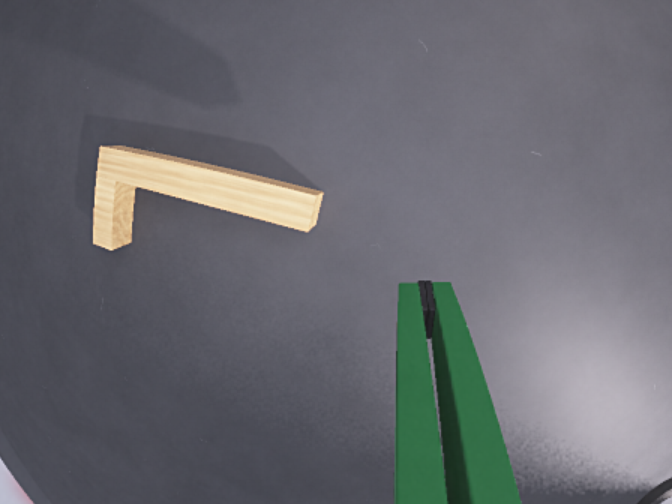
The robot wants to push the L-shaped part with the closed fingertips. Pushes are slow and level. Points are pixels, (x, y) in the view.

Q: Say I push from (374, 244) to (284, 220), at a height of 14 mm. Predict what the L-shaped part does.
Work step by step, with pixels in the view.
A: In the view, it goes mostly left.
The center of mass is at (173, 188).
The push's line passes through the center of mass.
Pushing left, through the center of mass, slides it with almost no turn.
Answer: It slides along with almost no turn.
